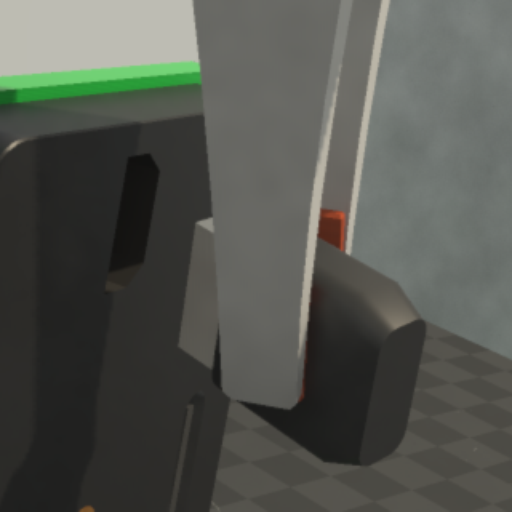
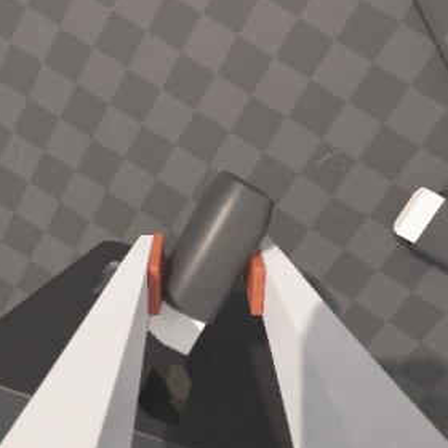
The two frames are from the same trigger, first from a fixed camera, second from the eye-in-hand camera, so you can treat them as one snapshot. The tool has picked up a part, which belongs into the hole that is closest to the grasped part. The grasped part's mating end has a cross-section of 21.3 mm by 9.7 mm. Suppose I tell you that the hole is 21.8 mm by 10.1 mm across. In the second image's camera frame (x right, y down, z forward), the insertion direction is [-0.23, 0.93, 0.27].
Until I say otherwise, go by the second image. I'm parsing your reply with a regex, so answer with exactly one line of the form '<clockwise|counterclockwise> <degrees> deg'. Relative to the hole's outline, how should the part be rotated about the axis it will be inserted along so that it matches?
clockwise 11 deg
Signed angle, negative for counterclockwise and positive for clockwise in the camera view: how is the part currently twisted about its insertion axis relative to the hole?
-11°
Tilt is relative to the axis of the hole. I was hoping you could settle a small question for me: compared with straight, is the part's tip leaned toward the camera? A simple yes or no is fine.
Yes
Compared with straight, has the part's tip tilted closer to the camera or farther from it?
Closer to the camera.
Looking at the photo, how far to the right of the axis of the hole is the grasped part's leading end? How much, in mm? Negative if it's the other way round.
-3.2
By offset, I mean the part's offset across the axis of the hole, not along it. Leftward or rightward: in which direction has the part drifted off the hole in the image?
Leftward
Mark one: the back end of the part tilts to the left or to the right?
right
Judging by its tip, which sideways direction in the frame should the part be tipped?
Right
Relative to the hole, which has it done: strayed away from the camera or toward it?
away
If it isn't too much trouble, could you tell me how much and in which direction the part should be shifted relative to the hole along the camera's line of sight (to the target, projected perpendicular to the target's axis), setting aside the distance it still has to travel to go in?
6.1 mm toward the camera
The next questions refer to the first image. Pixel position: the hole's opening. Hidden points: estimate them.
[134, 221]
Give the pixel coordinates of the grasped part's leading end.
[209, 276]
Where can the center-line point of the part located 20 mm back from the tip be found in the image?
[302, 336]
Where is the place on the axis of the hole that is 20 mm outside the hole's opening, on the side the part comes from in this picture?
[245, 258]
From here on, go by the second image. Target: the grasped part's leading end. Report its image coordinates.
[167, 325]
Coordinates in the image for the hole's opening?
[165, 389]
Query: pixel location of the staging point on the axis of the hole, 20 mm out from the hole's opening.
[186, 311]
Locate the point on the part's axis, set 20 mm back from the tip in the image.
[209, 251]
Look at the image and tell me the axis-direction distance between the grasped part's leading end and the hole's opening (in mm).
12.5
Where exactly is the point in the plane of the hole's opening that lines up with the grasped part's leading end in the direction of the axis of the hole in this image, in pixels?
[156, 371]
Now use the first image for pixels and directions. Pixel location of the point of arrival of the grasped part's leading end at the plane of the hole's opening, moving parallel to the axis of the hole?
[141, 253]
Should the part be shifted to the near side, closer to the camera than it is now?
Yes
